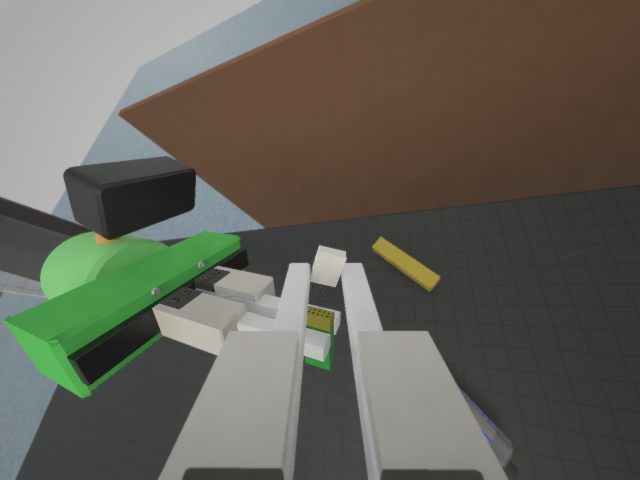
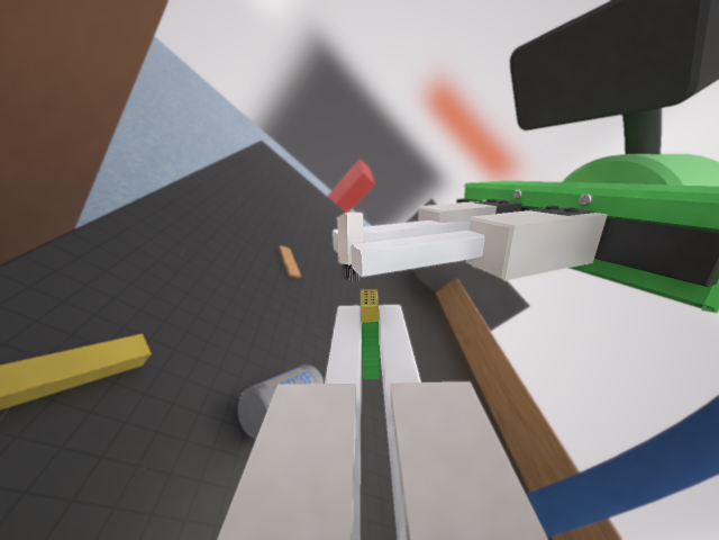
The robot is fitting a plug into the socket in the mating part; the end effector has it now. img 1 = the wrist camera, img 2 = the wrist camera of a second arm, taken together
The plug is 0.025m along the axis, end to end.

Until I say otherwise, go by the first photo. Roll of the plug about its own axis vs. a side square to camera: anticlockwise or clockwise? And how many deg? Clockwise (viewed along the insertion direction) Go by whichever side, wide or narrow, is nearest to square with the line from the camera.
anticlockwise, 11°
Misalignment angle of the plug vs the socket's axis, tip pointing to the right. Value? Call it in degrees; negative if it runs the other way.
-15
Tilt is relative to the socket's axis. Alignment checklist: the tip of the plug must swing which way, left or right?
right
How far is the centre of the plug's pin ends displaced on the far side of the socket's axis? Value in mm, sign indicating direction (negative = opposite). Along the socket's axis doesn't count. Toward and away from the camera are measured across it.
7.4
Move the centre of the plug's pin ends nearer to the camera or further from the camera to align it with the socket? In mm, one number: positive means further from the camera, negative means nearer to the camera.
-7.4
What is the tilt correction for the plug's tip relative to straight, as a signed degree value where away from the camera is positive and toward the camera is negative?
-6°
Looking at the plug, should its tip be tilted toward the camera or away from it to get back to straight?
toward
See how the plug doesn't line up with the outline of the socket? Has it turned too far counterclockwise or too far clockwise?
counterclockwise
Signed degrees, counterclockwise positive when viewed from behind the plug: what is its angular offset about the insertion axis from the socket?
+21
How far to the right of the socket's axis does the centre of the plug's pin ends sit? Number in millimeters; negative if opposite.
0.6
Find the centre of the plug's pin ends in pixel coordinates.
[319, 290]
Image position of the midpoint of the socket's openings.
[318, 312]
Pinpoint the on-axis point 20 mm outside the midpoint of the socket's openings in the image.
[318, 279]
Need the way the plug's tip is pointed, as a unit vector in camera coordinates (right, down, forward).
[-0.26, 0.84, 0.48]
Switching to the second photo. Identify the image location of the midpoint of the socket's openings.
[369, 296]
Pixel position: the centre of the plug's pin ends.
[351, 279]
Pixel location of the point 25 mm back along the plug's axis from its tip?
[349, 215]
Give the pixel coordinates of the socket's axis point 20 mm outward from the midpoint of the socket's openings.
[368, 250]
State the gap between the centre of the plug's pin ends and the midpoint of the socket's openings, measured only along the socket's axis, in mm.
8.7 mm
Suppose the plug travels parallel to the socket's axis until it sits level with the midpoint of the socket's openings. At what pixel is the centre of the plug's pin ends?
[351, 299]
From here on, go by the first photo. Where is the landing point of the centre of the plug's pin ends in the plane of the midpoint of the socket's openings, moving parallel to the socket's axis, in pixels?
[319, 303]
